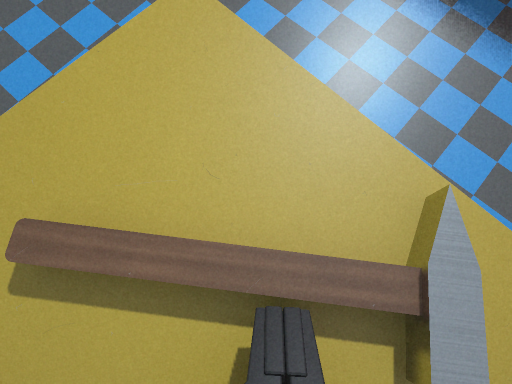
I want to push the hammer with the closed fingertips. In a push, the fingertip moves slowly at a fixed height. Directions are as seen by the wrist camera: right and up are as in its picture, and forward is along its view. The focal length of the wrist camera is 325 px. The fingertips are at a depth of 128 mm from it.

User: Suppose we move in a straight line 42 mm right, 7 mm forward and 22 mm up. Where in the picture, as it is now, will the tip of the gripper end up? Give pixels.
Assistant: [380, 265]

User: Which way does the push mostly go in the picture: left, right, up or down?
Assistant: right

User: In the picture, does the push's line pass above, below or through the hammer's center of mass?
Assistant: Above it

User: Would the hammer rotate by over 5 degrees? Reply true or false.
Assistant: true
